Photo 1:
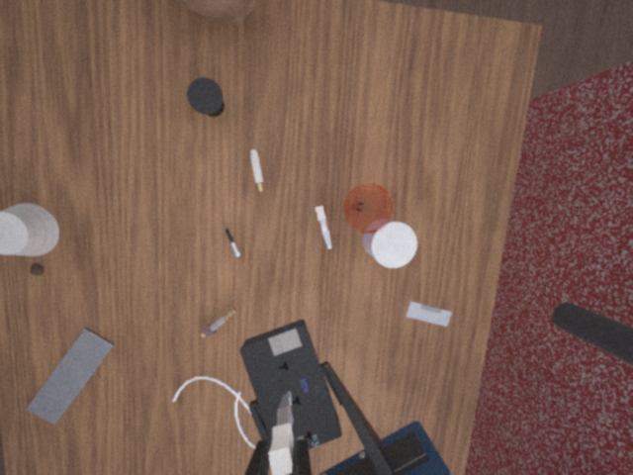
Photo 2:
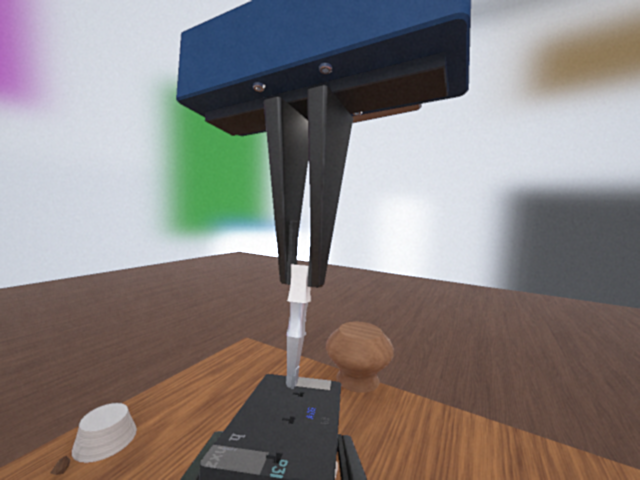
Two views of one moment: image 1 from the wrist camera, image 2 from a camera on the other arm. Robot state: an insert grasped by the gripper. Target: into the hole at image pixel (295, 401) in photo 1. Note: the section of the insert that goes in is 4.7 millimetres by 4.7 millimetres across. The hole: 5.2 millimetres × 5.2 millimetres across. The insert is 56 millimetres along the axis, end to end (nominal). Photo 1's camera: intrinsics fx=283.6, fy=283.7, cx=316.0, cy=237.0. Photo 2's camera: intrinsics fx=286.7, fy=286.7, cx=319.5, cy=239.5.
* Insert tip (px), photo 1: (287,394)
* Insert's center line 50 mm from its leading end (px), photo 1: (281,452)
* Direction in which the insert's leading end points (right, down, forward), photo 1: [-0.06, 0.06, 1.00]
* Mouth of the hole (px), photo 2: (288,419)
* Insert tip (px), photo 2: (291,387)
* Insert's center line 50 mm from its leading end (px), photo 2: (301,277)
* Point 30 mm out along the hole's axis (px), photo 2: (293,346)
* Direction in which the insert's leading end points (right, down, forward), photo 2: [-0.09, 0.99, -0.10]
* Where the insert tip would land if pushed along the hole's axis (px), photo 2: (289,406)
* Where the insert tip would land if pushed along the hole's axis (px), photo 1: (288,387)
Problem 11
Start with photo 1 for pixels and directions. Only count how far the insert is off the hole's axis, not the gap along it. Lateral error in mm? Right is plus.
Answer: -5 mm
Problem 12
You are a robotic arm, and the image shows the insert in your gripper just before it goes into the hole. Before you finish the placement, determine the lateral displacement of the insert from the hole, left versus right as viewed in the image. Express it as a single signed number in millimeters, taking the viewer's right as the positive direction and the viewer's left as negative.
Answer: -5 mm
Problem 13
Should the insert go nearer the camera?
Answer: No
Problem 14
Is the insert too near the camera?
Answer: Yes
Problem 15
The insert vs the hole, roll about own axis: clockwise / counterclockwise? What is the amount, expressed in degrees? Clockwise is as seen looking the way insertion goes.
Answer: Hard to tell from this view: somewhere between 14 degrees clockwise and 15 degrees counterclockwise. A closer look or another angle would help.
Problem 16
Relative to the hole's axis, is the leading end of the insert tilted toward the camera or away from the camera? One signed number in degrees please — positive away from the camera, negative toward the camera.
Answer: +2
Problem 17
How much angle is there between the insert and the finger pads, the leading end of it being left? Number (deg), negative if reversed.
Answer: +1
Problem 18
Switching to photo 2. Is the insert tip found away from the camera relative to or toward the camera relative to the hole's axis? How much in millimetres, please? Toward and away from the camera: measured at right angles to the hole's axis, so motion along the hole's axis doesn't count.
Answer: Away, 10 mm
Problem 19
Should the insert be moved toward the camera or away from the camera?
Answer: toward the camera
